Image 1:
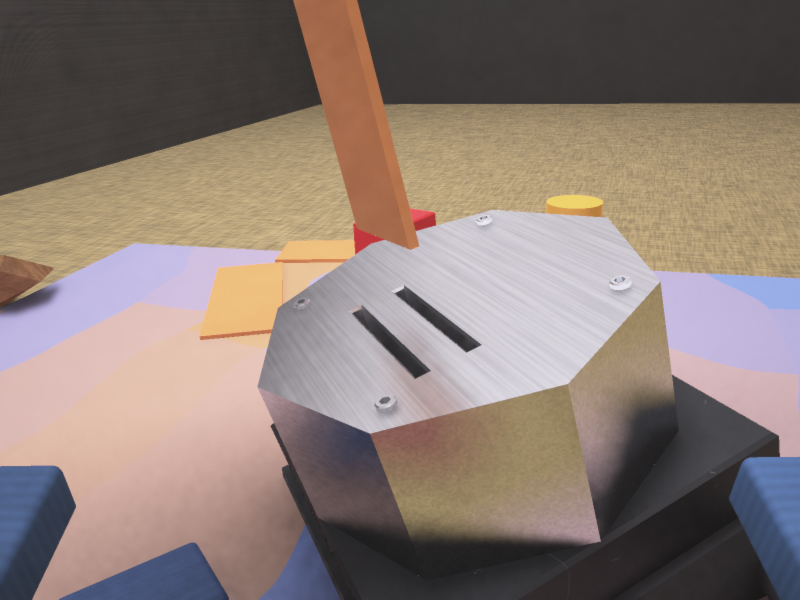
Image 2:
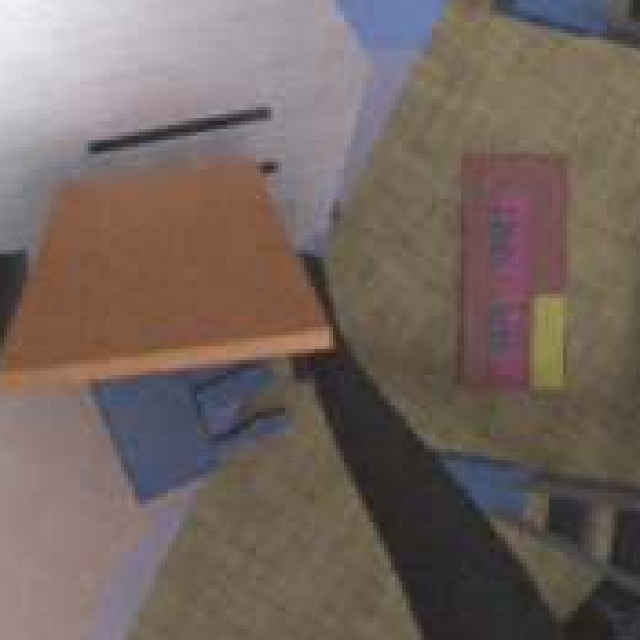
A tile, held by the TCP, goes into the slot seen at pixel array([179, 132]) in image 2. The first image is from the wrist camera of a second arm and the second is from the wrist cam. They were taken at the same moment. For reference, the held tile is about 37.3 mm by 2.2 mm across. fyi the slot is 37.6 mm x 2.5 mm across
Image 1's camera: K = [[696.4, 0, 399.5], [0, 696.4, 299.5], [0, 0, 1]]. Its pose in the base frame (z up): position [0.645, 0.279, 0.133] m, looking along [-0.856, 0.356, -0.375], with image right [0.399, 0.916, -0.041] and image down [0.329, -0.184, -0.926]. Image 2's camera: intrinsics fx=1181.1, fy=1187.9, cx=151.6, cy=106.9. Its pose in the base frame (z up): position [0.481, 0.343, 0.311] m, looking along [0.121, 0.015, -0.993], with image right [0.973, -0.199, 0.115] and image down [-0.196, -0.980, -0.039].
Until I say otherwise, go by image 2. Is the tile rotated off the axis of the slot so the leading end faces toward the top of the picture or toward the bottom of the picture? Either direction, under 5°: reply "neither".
neither
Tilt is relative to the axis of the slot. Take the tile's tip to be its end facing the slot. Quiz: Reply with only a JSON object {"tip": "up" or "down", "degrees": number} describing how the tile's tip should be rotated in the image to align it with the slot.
{"tip": "up", "degrees": 4}
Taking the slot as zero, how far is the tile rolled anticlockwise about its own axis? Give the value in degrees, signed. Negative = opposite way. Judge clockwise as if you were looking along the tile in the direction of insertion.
-2
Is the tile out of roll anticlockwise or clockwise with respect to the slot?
clockwise
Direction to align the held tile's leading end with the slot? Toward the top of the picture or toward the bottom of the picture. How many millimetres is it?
4 mm up
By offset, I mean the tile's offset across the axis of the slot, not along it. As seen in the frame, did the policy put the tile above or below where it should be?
Below
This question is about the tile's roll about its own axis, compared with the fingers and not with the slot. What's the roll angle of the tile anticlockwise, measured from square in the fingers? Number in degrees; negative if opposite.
8
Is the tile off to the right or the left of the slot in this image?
The left
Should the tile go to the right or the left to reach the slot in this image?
The right
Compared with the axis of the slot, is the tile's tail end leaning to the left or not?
yes
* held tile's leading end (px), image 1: (385,237)
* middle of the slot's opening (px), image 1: (431,315)
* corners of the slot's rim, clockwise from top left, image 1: (394,290), (403,286), (478,345), (467,350)
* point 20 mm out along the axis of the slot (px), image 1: (407,236)
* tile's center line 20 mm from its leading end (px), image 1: (361,148)
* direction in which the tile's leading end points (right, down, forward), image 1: [0.25, 0.92, 0.30]
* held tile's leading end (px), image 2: (157,176)
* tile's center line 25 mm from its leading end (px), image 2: (158,206)
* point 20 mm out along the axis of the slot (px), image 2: (199,157)
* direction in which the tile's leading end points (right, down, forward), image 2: [0.00, -0.15, 0.99]
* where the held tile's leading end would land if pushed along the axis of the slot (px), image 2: (142,151)
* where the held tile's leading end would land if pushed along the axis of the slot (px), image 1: (407,307)
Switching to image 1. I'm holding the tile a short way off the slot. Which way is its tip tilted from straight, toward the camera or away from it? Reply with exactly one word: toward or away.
toward
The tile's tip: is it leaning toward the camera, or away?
toward
